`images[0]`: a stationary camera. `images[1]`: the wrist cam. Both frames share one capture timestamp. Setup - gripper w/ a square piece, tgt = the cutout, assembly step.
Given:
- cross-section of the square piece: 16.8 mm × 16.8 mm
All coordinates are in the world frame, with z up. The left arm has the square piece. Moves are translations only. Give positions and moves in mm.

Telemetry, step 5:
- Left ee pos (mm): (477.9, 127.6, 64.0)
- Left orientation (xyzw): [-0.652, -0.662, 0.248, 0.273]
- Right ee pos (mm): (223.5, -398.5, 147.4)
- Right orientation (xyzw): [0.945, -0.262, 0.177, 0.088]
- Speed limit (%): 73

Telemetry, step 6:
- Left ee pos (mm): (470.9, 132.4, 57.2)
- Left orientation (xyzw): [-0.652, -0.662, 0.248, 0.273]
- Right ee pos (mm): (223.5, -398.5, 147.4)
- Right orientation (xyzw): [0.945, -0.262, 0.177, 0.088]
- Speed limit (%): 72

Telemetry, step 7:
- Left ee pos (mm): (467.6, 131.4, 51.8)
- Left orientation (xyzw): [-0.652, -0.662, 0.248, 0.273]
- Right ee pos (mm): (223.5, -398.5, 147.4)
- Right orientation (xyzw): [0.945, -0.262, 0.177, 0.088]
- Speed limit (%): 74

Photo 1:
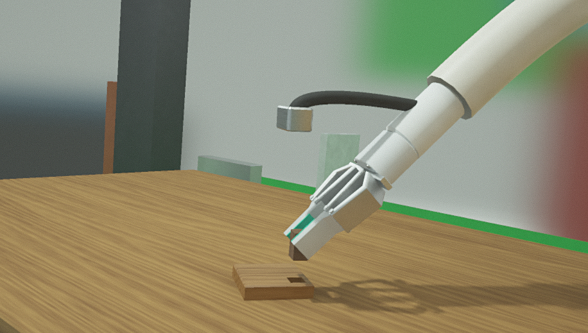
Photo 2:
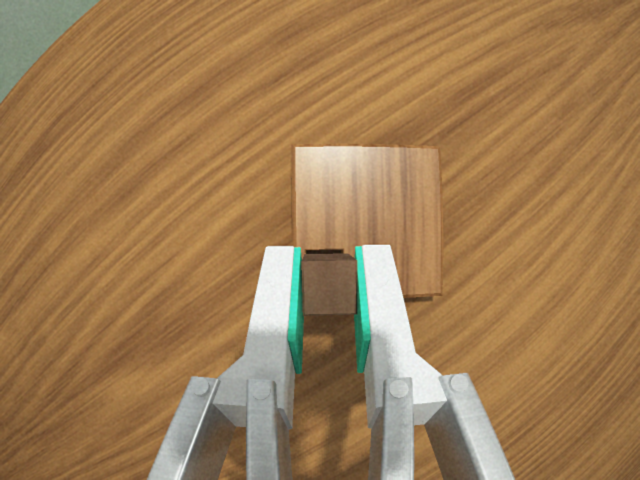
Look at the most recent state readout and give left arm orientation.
[-0.652, -0.662, 0.248, 0.273]
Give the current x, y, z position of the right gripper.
(223.5, -398.5, 147.4)
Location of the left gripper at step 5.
(477.9, 127.6, 64.0)
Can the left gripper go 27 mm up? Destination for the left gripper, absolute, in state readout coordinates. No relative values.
(467.6, 131.4, 78.8)
